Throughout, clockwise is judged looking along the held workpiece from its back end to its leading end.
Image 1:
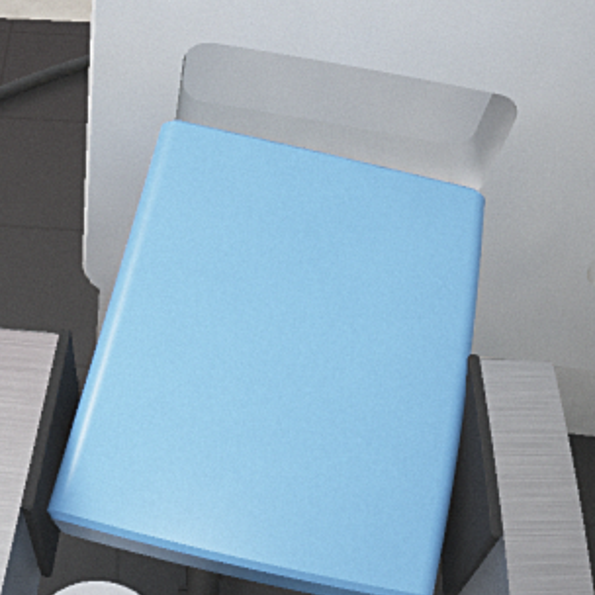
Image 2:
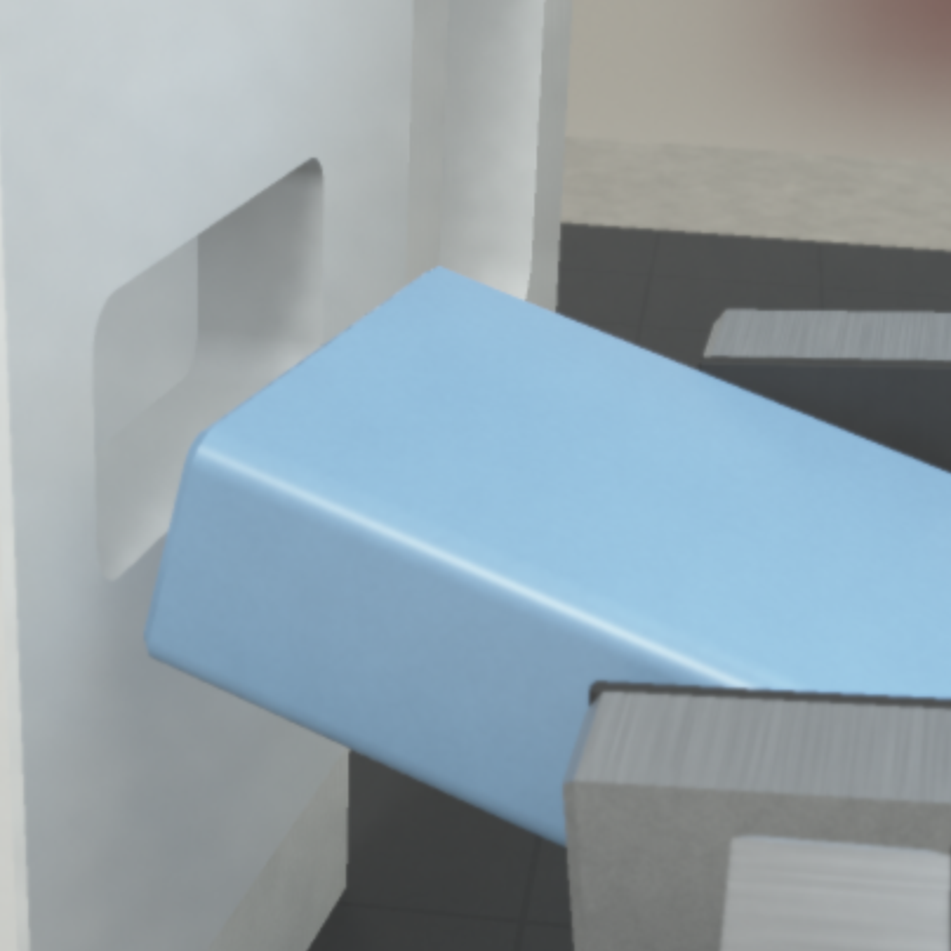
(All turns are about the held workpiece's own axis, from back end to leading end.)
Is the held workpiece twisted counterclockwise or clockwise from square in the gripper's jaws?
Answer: Clockwise
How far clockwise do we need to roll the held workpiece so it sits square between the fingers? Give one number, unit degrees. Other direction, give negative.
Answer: -4
